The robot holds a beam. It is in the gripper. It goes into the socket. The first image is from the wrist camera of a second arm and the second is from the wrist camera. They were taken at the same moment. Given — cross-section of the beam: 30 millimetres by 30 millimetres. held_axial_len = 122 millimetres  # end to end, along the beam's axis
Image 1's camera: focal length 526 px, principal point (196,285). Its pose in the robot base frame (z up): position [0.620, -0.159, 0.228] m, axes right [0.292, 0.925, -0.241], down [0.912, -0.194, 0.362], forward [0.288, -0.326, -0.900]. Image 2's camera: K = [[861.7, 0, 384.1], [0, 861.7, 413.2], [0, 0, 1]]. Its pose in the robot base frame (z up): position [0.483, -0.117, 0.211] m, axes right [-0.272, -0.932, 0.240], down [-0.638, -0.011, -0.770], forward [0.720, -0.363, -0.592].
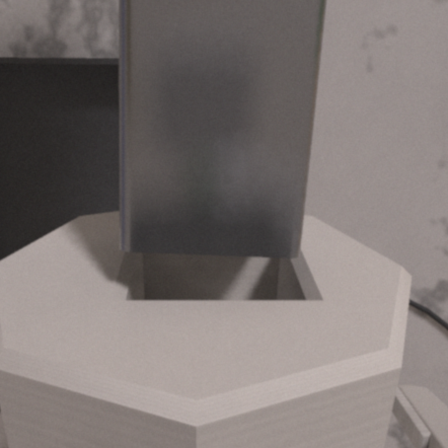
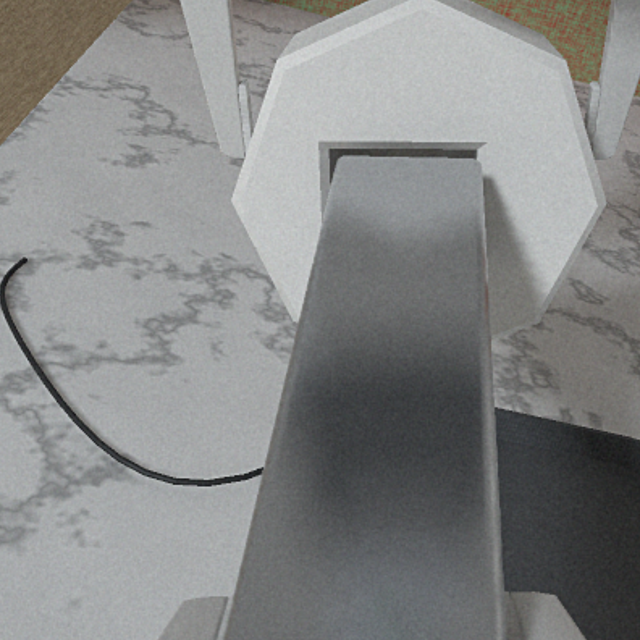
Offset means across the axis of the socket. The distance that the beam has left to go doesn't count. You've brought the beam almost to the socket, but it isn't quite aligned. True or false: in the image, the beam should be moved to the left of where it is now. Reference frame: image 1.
False
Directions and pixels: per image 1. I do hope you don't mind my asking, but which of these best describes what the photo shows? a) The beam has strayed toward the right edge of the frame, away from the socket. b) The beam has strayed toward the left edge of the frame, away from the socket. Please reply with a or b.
b
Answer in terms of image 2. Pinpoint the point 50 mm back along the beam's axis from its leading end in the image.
(395,367)
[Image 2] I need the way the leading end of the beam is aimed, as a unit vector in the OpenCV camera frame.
[0.06, -0.66, 0.75]
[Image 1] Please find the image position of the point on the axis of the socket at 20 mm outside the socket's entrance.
(215,155)
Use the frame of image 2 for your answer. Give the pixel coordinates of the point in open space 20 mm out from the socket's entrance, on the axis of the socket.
(401,257)
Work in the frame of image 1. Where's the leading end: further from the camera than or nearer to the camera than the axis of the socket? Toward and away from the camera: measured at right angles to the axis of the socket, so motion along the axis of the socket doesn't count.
nearer
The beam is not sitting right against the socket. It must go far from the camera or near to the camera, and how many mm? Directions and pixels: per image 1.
Far from the camera, by 2 mm.
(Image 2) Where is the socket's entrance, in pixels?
(402,223)
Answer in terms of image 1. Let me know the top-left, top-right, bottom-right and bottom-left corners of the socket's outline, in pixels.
(140,227), (282,227), (309,294), (123,294)
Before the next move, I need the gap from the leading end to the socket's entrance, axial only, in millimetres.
5 mm
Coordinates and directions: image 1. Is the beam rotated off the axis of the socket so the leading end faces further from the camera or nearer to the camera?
nearer
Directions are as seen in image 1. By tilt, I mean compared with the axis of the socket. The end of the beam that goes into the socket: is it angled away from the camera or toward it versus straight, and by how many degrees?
Toward the camera, 9°
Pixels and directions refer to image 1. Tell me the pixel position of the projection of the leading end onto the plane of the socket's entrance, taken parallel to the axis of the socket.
(207,260)
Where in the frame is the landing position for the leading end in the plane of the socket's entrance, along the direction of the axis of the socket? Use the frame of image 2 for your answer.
(407,215)
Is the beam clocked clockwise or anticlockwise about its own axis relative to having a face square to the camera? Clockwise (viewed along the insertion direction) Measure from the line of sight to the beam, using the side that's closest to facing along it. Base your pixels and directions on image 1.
anticlockwise
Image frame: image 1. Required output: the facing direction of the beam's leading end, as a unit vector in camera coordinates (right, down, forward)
[-0.04, 0.95, 0.31]
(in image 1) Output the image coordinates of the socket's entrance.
(213,256)
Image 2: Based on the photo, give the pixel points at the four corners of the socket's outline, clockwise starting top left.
(328,150), (478,151), (470,290), (332,289)
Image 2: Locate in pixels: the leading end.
(408,223)
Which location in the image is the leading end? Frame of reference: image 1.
(208,235)
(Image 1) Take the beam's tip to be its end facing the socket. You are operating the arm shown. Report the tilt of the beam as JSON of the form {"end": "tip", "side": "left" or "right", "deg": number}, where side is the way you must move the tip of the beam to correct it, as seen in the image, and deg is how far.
{"end": "tip", "side": "right", "deg": 2}
